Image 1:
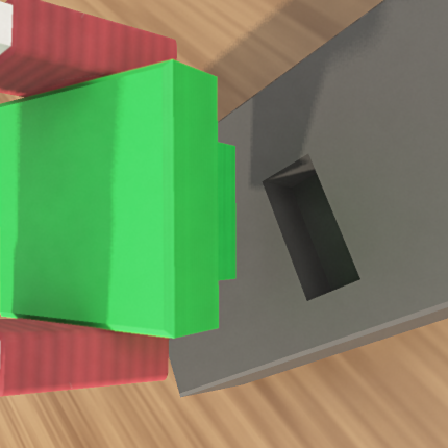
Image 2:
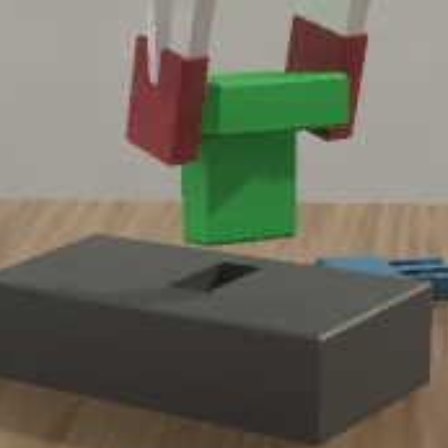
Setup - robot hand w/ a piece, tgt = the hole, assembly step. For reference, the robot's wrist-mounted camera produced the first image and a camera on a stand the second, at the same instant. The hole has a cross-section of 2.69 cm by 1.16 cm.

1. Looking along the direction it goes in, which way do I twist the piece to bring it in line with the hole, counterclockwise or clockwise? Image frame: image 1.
Twist it 24° counterclockwise.
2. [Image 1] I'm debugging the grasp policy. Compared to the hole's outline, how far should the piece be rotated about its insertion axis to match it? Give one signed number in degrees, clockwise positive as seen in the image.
-24°
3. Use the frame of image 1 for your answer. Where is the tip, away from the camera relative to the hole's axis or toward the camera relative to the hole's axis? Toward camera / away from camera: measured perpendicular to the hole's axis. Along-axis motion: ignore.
away
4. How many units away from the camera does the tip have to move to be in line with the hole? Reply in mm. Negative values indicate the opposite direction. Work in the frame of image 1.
-13
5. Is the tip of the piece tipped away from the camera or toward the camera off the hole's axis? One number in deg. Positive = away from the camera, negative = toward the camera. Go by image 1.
6
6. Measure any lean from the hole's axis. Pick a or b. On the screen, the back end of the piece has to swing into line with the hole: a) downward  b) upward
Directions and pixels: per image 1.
b
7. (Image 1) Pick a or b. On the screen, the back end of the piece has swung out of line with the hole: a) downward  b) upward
a
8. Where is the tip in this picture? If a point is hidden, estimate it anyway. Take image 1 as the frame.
(215, 213)
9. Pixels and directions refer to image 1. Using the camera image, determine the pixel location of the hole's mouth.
(307, 227)
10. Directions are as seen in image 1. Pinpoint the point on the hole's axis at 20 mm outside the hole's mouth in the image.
(249, 219)
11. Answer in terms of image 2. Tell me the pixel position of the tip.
(239, 240)
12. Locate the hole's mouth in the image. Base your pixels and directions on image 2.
(214, 276)
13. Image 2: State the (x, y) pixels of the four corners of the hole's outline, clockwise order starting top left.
(165, 285), (222, 261), (263, 267), (206, 292)
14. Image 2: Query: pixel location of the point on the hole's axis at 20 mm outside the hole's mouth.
(215, 200)
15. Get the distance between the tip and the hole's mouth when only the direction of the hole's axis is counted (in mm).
13 mm
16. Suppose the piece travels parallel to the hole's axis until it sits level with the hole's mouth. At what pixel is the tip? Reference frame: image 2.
(239, 289)
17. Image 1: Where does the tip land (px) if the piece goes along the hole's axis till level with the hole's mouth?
(252, 218)
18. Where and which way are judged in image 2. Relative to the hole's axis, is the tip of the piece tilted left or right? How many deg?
right, 1°
